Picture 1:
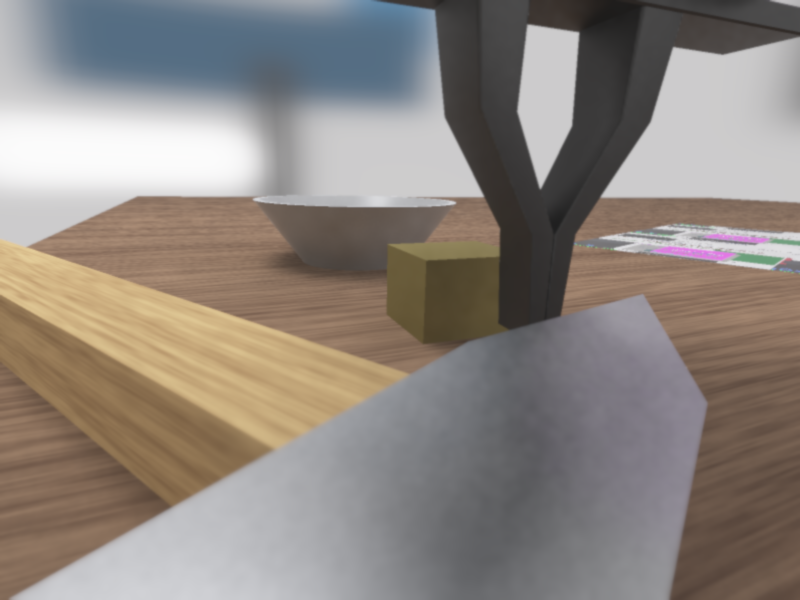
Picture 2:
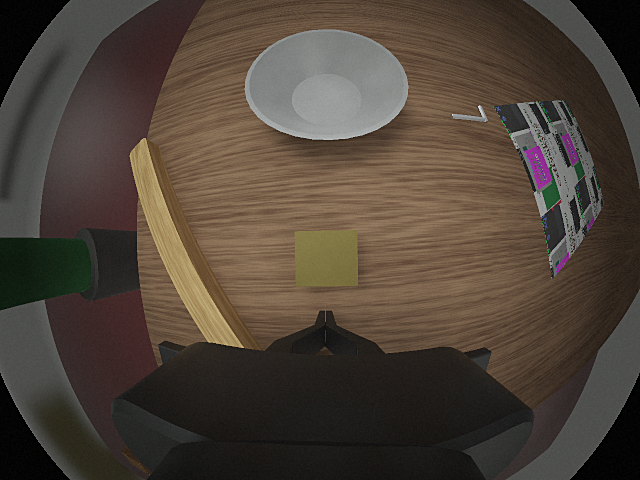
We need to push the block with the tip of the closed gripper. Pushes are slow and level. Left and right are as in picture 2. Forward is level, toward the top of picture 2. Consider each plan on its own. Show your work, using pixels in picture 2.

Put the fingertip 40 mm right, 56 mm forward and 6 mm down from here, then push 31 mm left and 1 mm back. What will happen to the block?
Center of mass: (326, 257)
Path: (383, 238) to (340, 239)
Looking along the push, its line passes 12 mm right of the center of mass.
Pushing on the right turns it counterclockwise.
Answer: It slides, and turns counterclockwise by about 15° (seen from above).

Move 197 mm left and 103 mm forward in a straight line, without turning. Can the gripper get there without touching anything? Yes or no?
Path of the gripper's tip: (325, 320) to (125, 191)
Height above the table: 12 mm to 12 mm
After 103 mm, a finger hits the hammer at (190, 259).
Answer: No
